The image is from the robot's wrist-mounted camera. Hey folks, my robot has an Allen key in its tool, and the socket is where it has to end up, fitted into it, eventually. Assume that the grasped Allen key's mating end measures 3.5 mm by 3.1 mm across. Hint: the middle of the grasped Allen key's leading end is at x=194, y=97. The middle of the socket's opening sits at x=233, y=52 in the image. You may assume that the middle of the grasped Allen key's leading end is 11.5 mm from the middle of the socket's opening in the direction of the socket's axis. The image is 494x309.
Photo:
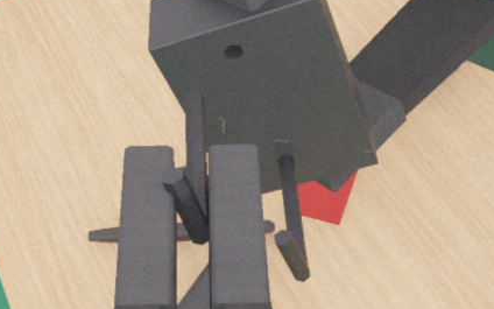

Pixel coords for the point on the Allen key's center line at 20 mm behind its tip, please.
x=196, y=173

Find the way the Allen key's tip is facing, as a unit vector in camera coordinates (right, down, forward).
[-0.03, -0.59, 0.80]

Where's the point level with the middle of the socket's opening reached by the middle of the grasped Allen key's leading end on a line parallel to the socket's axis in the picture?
x=193, y=55

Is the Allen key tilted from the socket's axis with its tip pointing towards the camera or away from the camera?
away

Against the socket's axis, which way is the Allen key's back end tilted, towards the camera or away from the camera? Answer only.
towards

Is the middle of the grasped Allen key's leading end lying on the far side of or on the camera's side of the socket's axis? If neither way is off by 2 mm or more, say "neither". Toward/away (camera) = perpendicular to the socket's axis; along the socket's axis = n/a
neither

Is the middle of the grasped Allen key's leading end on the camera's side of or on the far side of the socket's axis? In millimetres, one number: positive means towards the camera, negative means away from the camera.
-0.5

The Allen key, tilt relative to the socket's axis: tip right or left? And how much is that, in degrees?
1° left

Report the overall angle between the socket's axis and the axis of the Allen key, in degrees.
7
